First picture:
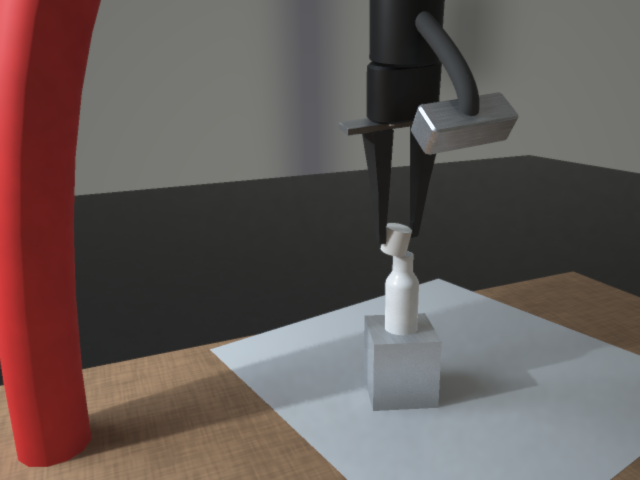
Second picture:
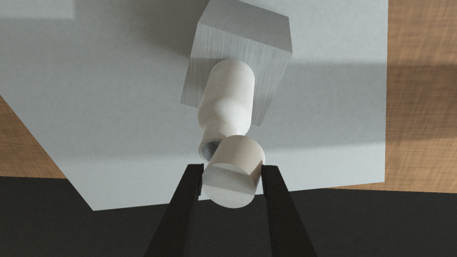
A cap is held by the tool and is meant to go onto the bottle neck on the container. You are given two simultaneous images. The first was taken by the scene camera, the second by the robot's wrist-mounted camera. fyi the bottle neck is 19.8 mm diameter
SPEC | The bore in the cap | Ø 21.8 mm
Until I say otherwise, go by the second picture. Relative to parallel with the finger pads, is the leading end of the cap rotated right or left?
Right
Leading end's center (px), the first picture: [393, 251]
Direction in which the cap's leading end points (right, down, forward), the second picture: [0.27, -0.48, 0.84]

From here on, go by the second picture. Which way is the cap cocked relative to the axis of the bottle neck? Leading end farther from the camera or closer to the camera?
Farther
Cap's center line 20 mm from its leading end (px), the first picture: [398, 232]
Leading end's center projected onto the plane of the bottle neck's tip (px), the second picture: [241, 149]
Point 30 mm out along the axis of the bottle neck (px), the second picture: [207, 196]
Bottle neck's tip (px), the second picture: [216, 152]
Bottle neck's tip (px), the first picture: [403, 253]
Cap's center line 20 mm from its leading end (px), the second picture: [230, 180]

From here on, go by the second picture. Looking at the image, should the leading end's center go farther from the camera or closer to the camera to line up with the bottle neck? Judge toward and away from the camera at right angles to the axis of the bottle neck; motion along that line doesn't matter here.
Farther

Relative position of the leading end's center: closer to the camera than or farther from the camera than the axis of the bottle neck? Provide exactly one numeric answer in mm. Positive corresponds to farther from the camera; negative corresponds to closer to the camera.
-5.6
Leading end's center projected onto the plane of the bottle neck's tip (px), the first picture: [393, 256]
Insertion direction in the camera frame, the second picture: [0.11, -0.61, 0.79]
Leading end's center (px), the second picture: [240, 155]
